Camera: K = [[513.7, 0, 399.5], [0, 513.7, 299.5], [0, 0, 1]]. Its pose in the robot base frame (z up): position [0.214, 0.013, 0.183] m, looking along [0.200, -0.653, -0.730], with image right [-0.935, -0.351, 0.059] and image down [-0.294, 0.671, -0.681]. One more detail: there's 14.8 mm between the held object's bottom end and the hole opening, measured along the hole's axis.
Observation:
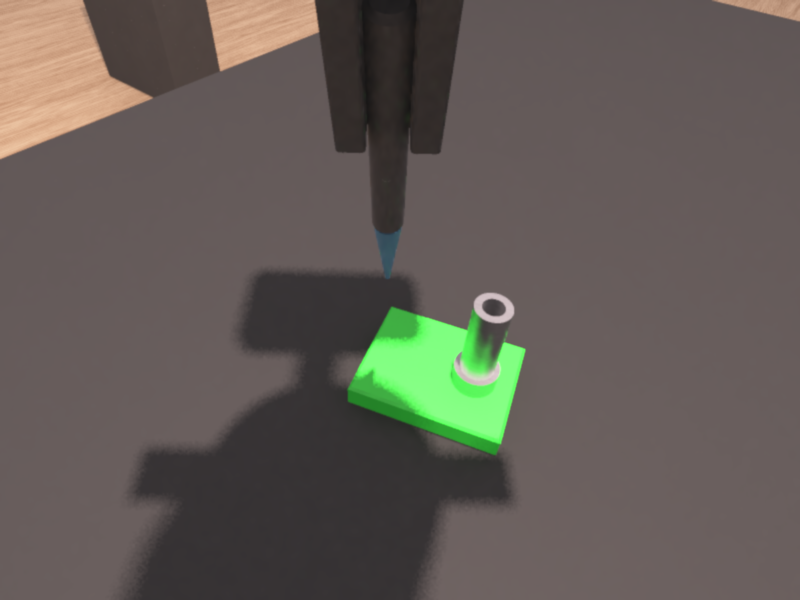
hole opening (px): [494, 307]
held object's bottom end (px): [387, 276]
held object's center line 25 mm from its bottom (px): [387, 233]
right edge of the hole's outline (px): [506, 309]
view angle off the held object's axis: 25.0°
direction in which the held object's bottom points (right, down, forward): [-0.03, 0.38, 0.92]
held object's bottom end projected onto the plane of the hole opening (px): [385, 311]
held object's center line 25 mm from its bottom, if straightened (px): [391, 206]

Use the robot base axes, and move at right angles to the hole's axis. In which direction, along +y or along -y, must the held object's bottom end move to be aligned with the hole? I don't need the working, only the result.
-y

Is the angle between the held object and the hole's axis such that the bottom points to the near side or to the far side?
far side

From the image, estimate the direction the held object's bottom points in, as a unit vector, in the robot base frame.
[0.10, -0.34, -0.94]

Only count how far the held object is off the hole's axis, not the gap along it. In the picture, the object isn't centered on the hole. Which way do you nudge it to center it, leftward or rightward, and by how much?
Rightward, 33 mm

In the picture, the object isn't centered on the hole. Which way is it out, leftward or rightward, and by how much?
Leftward, 33 mm

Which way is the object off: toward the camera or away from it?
Toward the camera, 9 mm.

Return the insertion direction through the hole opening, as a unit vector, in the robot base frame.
[0.00, 0.00, -1.00]

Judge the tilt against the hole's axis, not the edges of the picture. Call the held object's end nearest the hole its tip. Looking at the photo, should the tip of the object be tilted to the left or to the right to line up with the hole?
To the right.

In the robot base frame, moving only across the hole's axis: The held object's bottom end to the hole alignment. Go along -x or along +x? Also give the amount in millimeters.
31 mm -x
